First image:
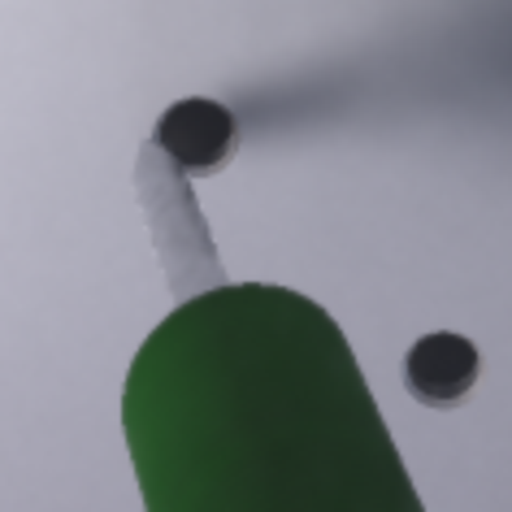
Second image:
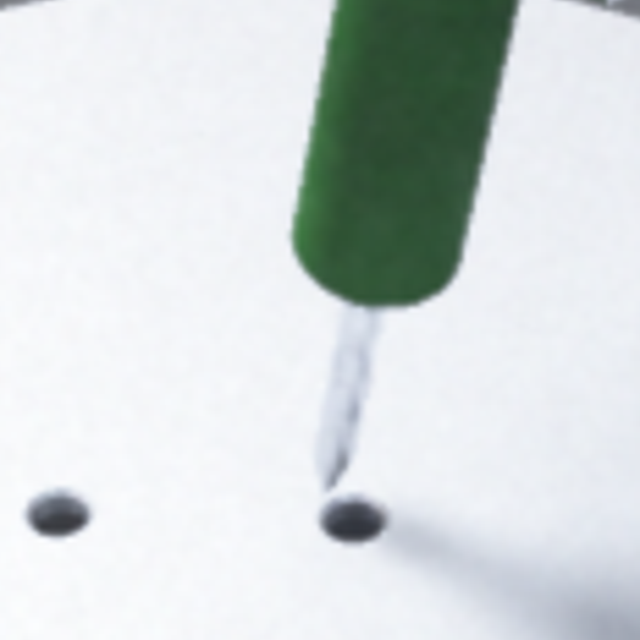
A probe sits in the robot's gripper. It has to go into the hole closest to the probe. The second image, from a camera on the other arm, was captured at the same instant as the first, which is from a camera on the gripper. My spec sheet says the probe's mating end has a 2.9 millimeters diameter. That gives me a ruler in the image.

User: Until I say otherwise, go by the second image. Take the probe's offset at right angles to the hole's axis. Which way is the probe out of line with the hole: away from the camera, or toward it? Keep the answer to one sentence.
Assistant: It is out of line away from the camera.
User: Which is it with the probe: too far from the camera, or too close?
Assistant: Too far from the camera, 2.1 mm.
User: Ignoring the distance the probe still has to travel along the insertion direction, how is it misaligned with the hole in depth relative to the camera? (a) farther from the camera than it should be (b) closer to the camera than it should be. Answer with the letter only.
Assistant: a
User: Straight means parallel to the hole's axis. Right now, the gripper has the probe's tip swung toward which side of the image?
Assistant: Left
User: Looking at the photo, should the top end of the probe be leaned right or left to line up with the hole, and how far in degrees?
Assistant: Left, 9°
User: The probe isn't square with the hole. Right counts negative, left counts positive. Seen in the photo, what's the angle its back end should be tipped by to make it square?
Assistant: 9°
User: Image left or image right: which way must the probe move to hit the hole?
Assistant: Image right
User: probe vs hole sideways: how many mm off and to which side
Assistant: 1.8 mm, left
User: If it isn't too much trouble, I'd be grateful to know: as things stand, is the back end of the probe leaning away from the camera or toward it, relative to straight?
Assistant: Toward
